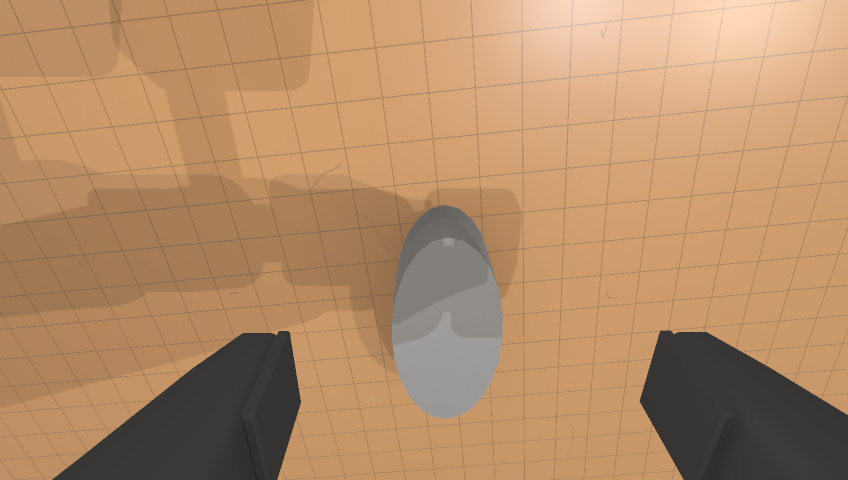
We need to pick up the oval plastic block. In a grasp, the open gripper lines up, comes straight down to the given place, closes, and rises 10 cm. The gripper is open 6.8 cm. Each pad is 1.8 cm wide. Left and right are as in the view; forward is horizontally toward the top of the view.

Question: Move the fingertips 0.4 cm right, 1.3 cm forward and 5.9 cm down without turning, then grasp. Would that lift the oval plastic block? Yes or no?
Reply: No

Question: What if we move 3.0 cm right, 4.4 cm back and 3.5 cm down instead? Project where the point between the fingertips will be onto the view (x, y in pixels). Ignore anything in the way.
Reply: [552, 395]

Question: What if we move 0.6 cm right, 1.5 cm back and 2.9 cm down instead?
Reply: [480, 335]

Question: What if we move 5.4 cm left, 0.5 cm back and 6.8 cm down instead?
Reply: [287, 236]

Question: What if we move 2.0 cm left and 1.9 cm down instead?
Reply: [377, 309]

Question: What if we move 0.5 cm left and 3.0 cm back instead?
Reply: [443, 469]

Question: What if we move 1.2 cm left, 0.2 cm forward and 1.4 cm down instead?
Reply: [413, 314]

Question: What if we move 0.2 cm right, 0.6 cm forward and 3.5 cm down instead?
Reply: [469, 252]
